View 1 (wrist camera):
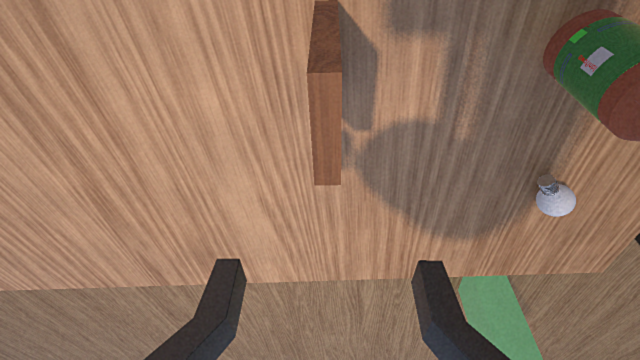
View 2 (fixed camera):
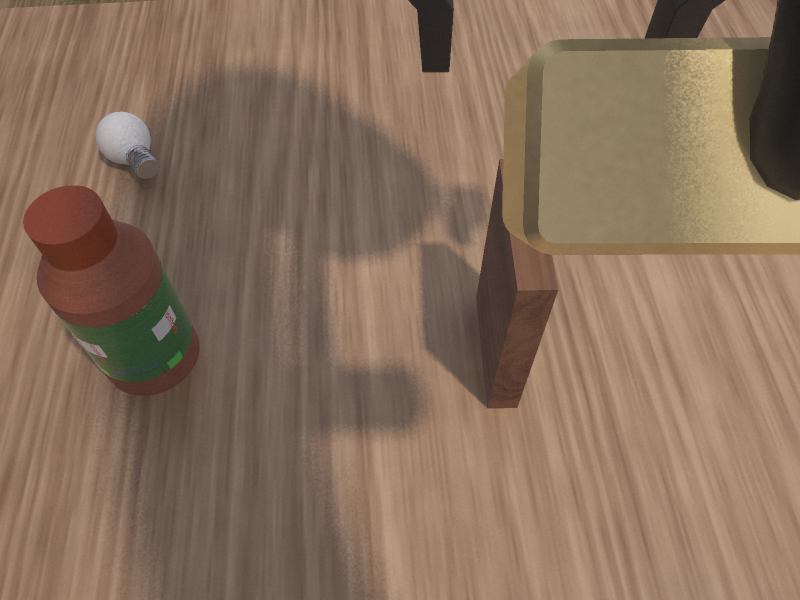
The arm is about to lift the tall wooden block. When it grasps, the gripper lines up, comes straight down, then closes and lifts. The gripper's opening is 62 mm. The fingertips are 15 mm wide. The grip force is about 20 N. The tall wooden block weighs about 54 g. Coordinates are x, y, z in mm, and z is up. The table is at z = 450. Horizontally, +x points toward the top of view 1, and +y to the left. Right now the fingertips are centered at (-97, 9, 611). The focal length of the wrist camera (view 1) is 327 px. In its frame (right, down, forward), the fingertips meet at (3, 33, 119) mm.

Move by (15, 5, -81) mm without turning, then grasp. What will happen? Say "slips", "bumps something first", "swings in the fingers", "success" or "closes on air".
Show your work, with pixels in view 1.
Open fingertips: (258, 113) and (380, 113)
Their height above the table: 80 mm
Way in: clear.
The fingers overlap it by 20 mm from their tips.
Width at the pads: 14 mm
Once gripped, the pads press on it head-on.
Weight: about 54 g
Center of mass: (326, 85), 0 mm horizontally from the middle of where it's gripped
The pads can hold that.
Answer: success
